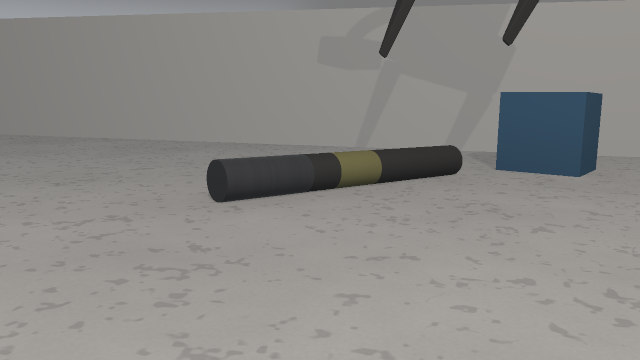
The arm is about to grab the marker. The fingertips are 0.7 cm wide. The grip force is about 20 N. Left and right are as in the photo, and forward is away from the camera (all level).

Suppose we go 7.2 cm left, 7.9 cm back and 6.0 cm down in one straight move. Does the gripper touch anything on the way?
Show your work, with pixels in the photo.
Path of the gripper's tip: (435, 50) to (318, 157)
Height above the table: 7.1 cm to 1.1 cm
Nothing is in the way.
Answer: No.
